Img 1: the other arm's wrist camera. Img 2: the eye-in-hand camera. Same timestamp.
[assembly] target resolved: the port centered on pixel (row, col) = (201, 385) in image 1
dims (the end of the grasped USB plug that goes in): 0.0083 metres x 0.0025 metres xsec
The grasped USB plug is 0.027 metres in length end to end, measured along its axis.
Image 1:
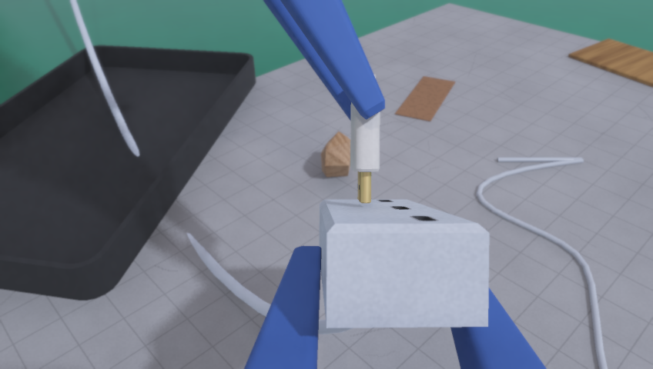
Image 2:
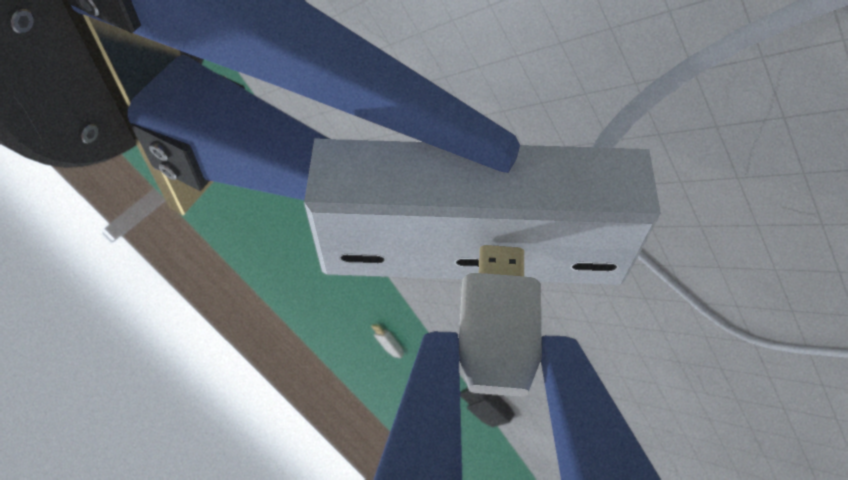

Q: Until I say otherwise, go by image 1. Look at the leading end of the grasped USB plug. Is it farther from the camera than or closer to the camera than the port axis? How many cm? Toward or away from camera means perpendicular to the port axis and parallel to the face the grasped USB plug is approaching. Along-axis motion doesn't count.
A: 2.0 cm closer

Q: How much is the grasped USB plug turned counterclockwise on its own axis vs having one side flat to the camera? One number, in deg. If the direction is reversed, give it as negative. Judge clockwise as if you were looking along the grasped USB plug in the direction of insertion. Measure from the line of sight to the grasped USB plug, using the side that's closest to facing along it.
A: +6

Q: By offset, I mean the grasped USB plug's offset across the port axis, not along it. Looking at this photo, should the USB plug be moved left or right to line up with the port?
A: It should be moved right.

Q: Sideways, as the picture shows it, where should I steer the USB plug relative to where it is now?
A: Further right

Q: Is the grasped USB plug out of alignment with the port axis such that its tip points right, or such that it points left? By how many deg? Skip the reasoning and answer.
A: 0°

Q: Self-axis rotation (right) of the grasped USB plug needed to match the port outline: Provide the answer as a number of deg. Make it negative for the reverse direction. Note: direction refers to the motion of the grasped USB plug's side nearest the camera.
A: 0

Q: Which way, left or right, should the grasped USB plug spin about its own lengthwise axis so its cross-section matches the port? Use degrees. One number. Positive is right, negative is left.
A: 0

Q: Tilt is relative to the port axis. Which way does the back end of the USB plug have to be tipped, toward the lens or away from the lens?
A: Away from the lens
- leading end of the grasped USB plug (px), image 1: (364, 201)
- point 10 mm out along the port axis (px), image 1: (385, 162)
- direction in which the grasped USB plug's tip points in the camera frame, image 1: [0.00, 1.00, 0.08]
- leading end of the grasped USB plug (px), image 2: (502, 248)
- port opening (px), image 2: (594, 266)
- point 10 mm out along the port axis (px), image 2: (599, 313)
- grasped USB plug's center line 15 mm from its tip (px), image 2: (500, 321)
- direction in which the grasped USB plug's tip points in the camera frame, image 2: [0.08, -0.84, 0.53]
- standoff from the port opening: 0.1 cm
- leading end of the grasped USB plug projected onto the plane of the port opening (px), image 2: (501, 243)
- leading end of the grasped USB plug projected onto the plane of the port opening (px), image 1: (364, 206)

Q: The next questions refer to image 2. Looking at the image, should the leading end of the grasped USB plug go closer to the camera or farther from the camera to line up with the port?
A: farther

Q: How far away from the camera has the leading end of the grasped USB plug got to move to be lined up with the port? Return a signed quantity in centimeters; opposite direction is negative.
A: +1.1

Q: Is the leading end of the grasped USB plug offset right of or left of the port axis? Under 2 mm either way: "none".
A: left

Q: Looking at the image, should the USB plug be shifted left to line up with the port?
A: No

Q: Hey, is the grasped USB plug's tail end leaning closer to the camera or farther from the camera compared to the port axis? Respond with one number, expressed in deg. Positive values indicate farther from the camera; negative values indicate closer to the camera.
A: -1
